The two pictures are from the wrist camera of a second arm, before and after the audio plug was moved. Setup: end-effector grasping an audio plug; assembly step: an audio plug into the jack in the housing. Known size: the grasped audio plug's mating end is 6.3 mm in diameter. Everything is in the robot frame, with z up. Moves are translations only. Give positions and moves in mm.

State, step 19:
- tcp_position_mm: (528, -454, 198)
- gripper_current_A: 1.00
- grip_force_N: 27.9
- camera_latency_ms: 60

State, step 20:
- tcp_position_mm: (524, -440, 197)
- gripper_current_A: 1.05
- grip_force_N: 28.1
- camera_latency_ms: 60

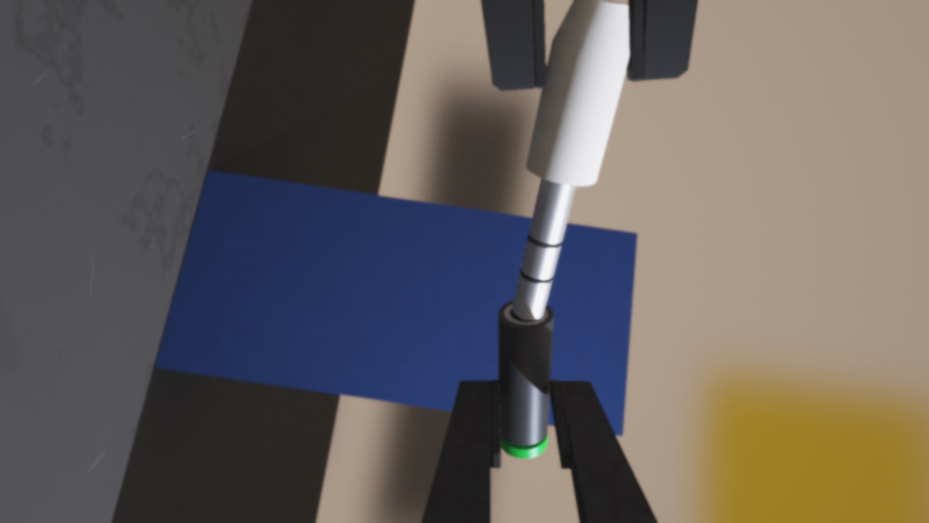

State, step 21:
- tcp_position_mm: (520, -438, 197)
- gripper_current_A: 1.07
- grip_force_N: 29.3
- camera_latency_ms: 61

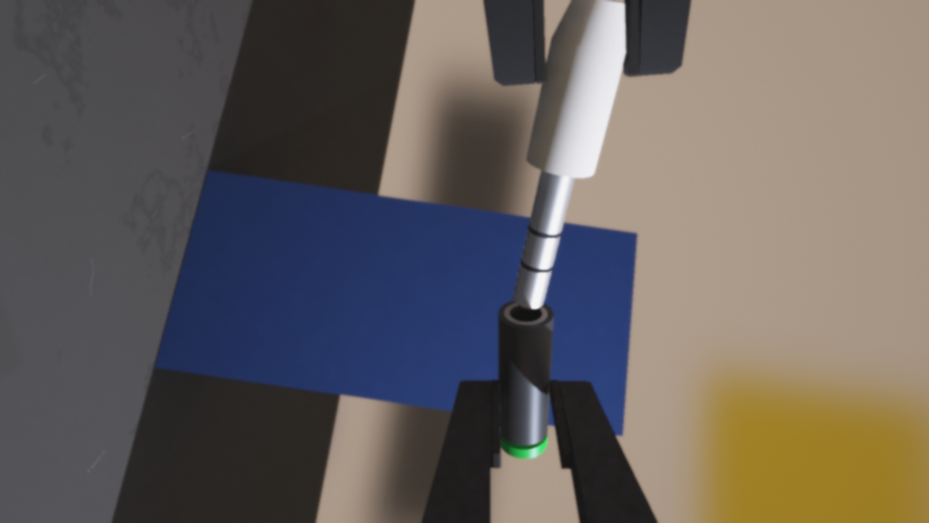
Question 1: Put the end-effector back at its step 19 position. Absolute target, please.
(528, -454, 198)
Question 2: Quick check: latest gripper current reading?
1.07 A
